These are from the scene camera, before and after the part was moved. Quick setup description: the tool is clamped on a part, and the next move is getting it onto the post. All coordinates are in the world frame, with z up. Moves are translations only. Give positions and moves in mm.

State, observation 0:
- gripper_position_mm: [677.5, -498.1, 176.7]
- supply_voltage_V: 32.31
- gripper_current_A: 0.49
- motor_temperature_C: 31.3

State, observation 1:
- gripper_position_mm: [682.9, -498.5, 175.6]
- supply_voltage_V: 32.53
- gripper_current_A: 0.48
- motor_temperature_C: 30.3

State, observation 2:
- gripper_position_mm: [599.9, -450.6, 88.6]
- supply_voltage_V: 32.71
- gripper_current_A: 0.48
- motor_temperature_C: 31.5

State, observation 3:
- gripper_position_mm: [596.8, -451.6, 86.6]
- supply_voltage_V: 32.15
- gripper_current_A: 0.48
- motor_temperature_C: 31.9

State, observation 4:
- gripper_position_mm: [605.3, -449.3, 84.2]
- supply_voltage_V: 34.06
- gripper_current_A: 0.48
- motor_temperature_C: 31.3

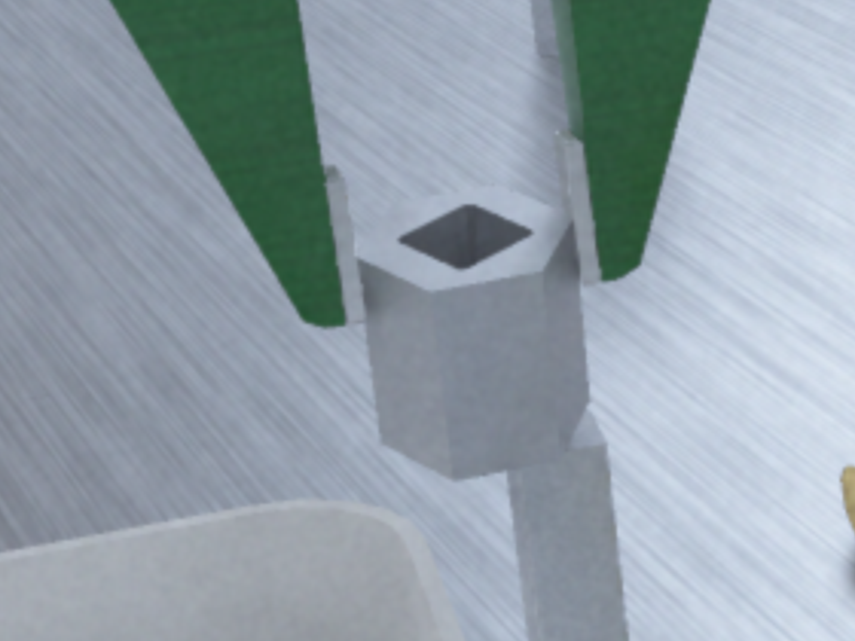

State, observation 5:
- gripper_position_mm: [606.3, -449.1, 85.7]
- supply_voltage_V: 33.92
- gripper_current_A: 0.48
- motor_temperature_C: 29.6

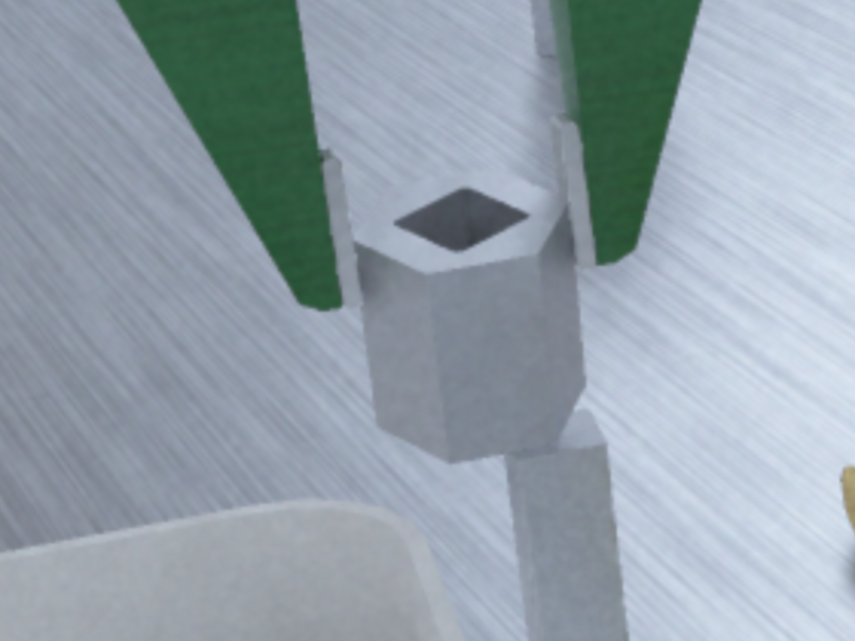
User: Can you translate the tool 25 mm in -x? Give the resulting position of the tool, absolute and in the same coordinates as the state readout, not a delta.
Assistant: [581.3, -449.1, 85.7]

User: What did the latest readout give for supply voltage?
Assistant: 33.92 V

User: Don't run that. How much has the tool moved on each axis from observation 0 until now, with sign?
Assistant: [-71.2, 49.0, -91.0]
